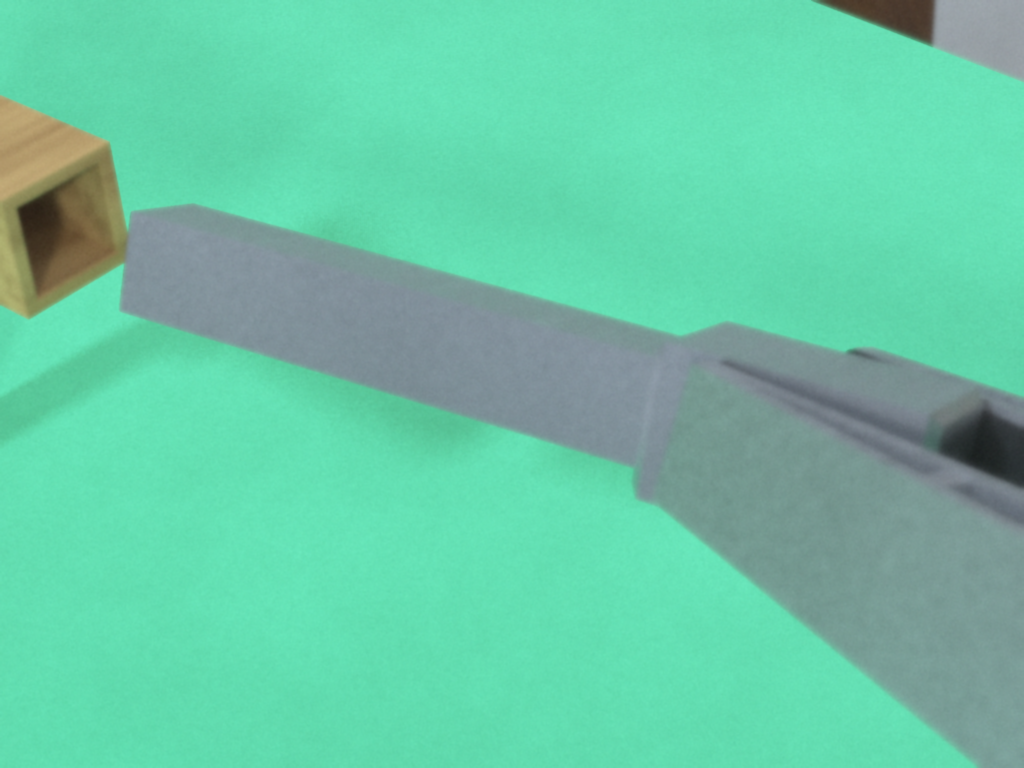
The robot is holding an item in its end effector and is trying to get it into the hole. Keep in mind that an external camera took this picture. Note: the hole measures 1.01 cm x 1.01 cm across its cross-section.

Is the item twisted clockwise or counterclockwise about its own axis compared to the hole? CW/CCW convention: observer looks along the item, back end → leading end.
clockwise

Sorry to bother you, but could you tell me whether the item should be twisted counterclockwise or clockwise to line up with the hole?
Counterclockwise

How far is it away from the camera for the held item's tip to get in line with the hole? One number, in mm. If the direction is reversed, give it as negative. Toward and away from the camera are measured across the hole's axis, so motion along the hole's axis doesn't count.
-3.7

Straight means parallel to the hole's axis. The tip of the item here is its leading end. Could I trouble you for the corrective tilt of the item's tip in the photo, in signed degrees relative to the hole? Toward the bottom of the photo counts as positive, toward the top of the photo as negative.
-7°

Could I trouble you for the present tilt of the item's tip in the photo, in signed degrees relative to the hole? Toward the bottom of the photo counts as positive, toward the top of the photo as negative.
+7°

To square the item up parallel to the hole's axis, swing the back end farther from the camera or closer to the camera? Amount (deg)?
8 degrees closer

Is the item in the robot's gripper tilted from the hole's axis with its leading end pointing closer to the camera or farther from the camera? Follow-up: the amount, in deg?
8 degrees closer
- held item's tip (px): (153,255)
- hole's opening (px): (69,230)
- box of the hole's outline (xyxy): [18, 163, 117, 297]
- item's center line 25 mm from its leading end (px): (374,319)
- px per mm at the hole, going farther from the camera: 7.6
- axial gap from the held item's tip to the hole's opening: 7.9 mm
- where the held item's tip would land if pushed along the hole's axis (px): (100,230)
